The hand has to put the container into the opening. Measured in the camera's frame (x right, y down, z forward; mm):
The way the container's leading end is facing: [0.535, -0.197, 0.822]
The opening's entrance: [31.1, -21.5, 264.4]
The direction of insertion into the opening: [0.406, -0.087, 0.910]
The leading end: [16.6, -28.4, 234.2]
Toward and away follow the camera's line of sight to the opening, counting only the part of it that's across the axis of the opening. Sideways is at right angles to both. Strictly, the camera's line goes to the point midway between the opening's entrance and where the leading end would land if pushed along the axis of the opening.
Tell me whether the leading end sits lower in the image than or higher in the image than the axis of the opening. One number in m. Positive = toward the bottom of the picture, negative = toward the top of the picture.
-0.010

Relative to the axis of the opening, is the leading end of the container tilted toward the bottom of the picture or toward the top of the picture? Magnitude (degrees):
up, 7°

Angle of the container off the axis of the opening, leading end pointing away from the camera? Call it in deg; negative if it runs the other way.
-9

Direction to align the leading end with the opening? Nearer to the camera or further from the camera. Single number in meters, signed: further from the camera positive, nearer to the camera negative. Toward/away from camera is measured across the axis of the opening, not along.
-0.001
